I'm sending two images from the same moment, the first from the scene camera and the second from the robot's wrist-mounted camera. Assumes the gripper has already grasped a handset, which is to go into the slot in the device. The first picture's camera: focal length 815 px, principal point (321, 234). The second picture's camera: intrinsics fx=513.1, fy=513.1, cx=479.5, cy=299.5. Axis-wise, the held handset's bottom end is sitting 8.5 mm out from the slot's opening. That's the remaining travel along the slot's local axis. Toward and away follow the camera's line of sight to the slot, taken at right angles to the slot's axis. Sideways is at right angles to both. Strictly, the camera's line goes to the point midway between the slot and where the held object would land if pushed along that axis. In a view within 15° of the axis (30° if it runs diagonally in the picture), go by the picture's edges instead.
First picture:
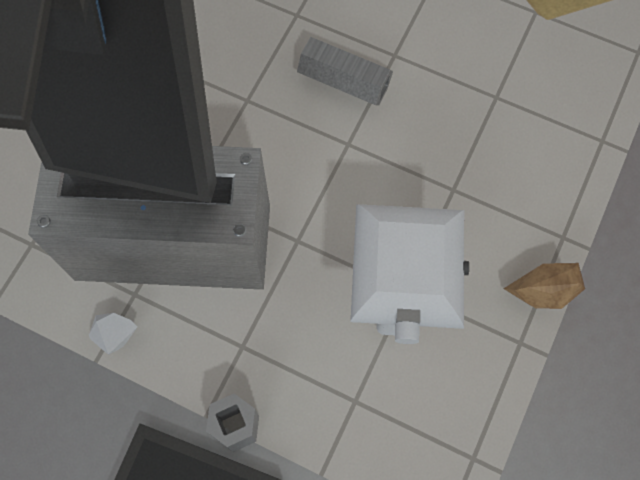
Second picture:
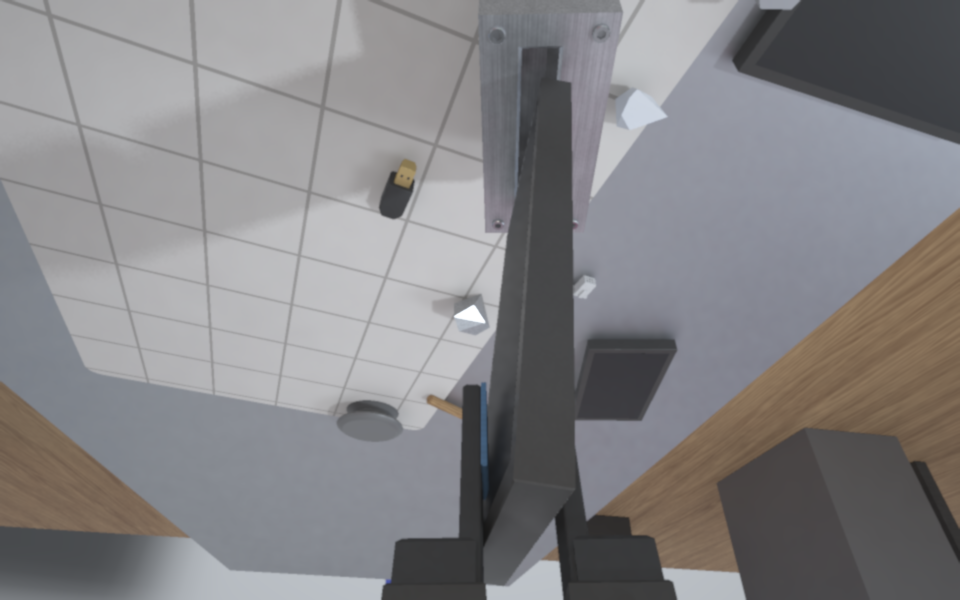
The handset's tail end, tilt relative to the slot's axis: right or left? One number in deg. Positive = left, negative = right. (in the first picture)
-5
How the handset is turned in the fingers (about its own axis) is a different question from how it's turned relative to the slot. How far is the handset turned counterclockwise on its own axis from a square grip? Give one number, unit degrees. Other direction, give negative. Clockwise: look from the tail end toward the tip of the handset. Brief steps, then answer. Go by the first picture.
Across its tip, its midline runs from (49, 159) to (213, 193)
Square in the fingers, that would run from (46, 170) to (216, 181)
So it's rolled about 9° clockwise
Answer: -9
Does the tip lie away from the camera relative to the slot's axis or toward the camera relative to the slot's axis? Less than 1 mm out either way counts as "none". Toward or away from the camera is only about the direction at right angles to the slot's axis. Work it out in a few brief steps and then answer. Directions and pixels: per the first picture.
The first picture: tip at (131, 176), slot at (146, 185)
The second picture: tip at (534, 169), slot at (534, 144)
Let g be the gap along the axis, d the offset away from the first picture's camera, and s the offset to the right in the first picture
s ≈ -3.4 mm
In the first picture it looks 5.8 mm out along the axis: 0.44 g + 0.9 d + 0.01 s = 5.8
In the second picture it looks -0.6 mm across the axis (right is positive): -0.9 d - 0.44 s = -0.6
Solving: g = 8.5 mm, d = 2.3 mm
Answer: away
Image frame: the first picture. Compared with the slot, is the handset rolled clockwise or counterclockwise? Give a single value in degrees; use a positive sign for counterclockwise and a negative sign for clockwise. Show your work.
Across its tip, its midline runs from (49, 159) to (213, 193)
Matched to the slot, that would run from (46, 170) to (216, 181)
So it's rolled about 9° clockwise
Answer: -9
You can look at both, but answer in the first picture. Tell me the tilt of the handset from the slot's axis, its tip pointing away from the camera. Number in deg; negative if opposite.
-2
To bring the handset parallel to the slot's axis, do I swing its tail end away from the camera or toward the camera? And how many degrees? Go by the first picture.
toward, 2°
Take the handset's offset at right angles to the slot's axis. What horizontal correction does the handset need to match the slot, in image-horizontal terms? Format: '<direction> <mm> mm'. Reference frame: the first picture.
right 3.4 mm
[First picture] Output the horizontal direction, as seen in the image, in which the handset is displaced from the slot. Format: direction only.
left
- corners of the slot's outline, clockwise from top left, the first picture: (63, 168), (232, 176), (230, 202), (59, 195)
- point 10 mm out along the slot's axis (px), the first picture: (141, 175)
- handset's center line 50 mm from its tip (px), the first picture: (108, 104)
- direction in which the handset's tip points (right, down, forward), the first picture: [-0.06, 0.41, 0.91]
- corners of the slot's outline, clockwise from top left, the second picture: (521, 49), (560, 49), (544, 215), (516, 215)
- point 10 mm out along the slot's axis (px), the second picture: (536, 162)
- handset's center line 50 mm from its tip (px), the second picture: (527, 270)
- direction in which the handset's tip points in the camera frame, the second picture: [0.11, -0.75, 0.65]
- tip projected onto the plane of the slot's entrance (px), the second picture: (533, 154)
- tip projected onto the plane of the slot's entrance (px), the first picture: (136, 184)
